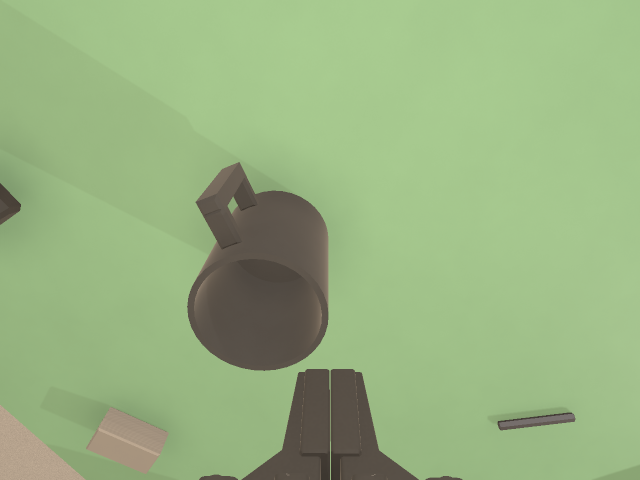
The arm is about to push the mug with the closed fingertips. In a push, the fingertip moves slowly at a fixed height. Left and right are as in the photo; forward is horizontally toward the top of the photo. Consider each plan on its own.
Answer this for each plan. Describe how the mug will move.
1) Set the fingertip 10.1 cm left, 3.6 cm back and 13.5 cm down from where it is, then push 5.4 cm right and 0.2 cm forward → It slides along with almost no turn.
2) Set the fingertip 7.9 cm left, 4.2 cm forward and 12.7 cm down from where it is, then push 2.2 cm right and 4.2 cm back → It slides along with almost no turn.
